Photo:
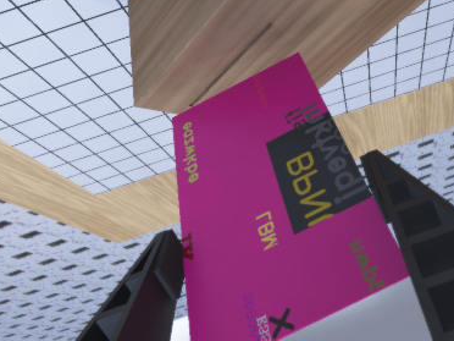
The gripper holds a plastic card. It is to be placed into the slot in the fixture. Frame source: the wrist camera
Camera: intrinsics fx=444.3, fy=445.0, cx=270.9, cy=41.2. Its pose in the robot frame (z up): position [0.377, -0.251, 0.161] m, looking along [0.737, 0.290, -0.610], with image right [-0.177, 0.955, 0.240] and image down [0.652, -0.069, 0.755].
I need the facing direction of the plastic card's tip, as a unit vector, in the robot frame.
[0.29, 0.05, -0.96]

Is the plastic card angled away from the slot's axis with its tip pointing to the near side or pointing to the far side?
far side

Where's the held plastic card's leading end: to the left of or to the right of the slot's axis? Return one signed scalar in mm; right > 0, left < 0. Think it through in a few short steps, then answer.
Tip at (235, 85), slot at (227, 68)
Gap along the axis ≈ 7.6 mm
Pushed straight in, it lands at (231, 69)
Its miss has a component of 3.2 px right
Scale that way ≈ 2.61 px/mm
Offset = 3.2 / 2.61 = 1.2 mm
Answer: 1.2

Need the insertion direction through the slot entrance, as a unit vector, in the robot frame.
[0.00, 0.00, -1.00]

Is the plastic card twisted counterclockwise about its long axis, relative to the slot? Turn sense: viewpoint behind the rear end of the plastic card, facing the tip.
no

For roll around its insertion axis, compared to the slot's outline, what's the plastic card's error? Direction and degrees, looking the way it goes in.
Clockwise 31°

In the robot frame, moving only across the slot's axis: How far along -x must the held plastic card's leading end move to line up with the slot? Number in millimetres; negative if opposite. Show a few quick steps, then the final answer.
Move right ≈ -1.2 mm, along [-0.24, 0.97, 0.00]
Move to the far side ≈ -1.3 mm, along [0.97, 0.24, 0.00]
x: -1.2 × -0.24 + -1.3 × 0.97 = -1.0 mm
Answer: 1.0

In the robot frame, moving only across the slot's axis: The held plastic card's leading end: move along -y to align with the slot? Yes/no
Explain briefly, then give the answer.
Move right ≈ -1.2 mm, along [-0.24, 0.97, 0.00]
Move to the far side ≈ -1.3 mm, along [0.97, 0.24, 0.00]
y: -1.2 × 0.97 + -1.3 × 0.24 = -1.5 mm
Answer: yes

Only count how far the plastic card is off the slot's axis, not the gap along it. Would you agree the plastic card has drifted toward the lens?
No

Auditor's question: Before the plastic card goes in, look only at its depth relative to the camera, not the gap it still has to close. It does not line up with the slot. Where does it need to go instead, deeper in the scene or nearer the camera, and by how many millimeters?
Nearer the camera, 1.3 mm

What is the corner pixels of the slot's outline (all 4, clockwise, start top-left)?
(268, 23), (272, 24), (193, 106), (189, 105)

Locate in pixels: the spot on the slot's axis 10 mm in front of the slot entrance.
(232, 89)

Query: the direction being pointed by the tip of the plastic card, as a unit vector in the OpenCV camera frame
[-0.24, -0.54, 0.81]
